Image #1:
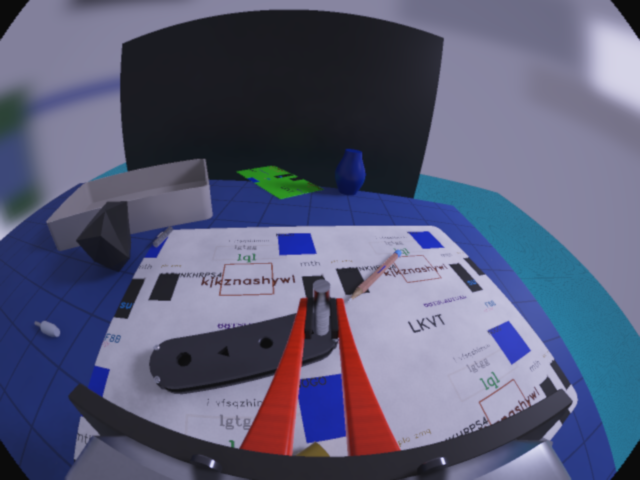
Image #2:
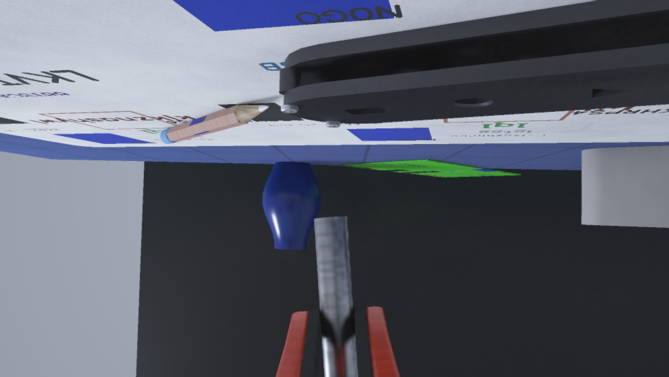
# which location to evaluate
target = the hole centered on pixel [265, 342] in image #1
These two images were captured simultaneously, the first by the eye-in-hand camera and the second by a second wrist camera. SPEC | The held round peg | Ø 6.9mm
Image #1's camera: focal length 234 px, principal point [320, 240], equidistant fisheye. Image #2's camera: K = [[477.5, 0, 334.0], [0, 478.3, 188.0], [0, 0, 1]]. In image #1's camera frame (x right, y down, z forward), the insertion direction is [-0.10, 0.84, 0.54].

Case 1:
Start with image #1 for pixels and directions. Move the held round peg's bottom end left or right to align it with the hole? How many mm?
Left, 29.2 mm
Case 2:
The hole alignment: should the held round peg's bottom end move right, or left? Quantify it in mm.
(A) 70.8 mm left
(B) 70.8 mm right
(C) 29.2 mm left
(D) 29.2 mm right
C
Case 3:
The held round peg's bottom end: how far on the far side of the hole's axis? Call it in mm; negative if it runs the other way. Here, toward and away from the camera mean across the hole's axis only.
-7.0
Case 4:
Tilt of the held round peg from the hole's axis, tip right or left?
Right
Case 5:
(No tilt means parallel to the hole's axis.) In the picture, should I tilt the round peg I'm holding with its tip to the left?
Yes
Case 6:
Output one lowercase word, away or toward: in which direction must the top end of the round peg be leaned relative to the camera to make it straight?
away
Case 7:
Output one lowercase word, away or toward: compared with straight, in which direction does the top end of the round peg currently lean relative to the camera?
toward
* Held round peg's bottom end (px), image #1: [321, 329]
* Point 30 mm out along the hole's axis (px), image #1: [261, 310]
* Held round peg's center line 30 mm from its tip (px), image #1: [321, 289]
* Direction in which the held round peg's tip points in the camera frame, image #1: [0.00, 0.80, 0.59]
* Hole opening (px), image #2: [472, 102]
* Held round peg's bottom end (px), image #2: [330, 217]
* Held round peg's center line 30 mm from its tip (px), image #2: [341, 369]
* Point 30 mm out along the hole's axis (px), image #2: [470, 243]
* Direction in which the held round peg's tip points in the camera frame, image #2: [-0.07, -0.99, 0.11]
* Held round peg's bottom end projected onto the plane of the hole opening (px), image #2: [333, 95]
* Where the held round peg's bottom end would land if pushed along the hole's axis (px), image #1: [316, 354]
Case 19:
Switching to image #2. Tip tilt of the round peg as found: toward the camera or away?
As found, the tip is tilted 3° away from the camera.
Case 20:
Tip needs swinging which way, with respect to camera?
Toward the camera.
